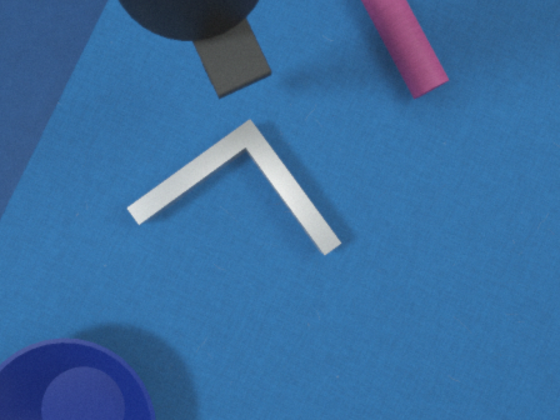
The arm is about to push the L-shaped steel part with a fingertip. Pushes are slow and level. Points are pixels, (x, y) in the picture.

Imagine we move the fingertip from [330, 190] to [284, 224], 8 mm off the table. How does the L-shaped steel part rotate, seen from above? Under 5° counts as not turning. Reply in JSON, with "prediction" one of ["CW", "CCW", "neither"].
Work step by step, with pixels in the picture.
In the picture, it goes mostly left.
The center of mass is at [241, 183].
The push's line passes below the center of mass.
Pushing left, below the center of mass, turns it clockwise.
Answer: {"prediction": "CW"}
